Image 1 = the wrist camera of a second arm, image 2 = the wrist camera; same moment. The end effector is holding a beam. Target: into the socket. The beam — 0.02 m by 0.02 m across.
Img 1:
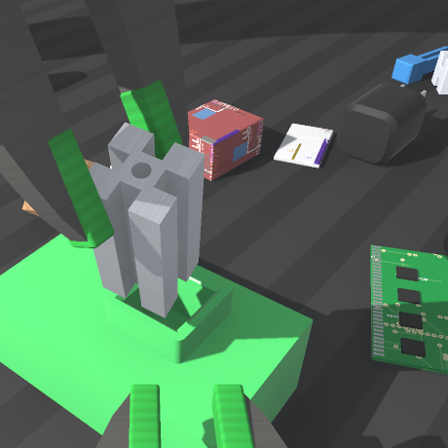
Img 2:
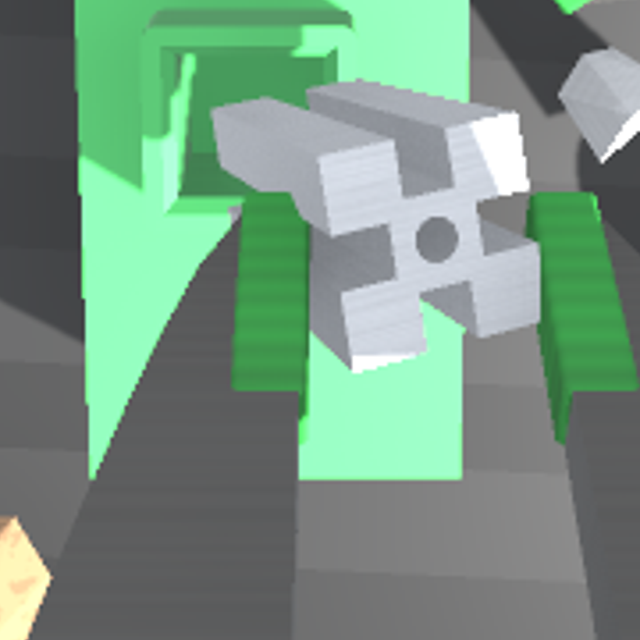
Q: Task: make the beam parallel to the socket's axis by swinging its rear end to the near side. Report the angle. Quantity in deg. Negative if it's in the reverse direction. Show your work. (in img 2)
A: Tip at (299, 170)
30 mm back along its center line: (376, 209)
If it were straight, that would be at (293, 270)
The difference has a component of 62.8 px to the near side
At about 8.97 px/mm, that's 62.8 / 8.97 = 7.0 mm
Its rear end leans asin(7.0 / 30) = 13° that way, so its tip points to the far side
So: -13
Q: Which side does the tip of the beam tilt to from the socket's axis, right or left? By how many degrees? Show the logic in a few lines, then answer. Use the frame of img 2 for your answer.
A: Tip at (299, 170)
30 mm back along its center line: (376, 209)
If it were straight, that would be at (293, 270)
The difference has a component of 75.3 px right
At about 9.48 px/mm, that's 75.3 / 9.48 = 7.9 mm
Its rear end leans asin(7.9 / 30) = 15° that way, so its tip points left
So: left, 15°
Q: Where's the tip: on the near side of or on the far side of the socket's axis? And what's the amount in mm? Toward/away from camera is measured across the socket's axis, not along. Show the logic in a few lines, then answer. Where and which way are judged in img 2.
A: Img 2: tip at (299, 170), socket at (249, 131)
Img 1: tip at (151, 274), socket at (169, 292)
Let g be the gap along the axis, d the offset away from img 2's camera, and s the offset to the right in img 2
s ≈ 7.1 mm
In img 2 it looks 3.8 mm out along the axis: 0.32 g + 0.94 d - 0.06 s = 3.8
In img 1 it looks 5.0 mm out along the axis: 0.73 g + 0.47 d - 0.5 s = 5.0
Solving: g = 11.3 mm, d = 0.7 mm
So: far side, 0.7 mm
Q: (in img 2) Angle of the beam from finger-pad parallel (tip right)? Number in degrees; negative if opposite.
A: -17
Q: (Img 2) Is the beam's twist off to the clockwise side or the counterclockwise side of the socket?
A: counterclockwise
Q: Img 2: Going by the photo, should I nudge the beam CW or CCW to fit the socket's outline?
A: Nudge it 8° CW.
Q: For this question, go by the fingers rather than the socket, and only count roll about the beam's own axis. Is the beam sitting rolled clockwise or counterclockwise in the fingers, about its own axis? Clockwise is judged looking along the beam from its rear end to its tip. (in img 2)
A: counterclockwise
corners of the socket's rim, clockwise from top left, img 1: (122, 296), (163, 261), (216, 287), (176, 326)
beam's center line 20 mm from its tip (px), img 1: (147, 237)
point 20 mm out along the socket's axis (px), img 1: (169, 240)
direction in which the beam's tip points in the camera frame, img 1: [0.05, 0.47, 0.88]
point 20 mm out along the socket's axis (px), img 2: (240, 184)
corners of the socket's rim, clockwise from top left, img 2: (173, 59), (324, 59), (324, 202), (176, 202)
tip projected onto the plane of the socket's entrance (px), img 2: (300, 140)
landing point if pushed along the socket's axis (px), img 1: (152, 303)
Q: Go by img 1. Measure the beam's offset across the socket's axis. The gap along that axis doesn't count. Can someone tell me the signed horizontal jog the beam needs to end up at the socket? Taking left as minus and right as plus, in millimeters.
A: +5.4 mm
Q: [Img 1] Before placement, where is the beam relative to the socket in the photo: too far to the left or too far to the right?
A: It's too far to the left.
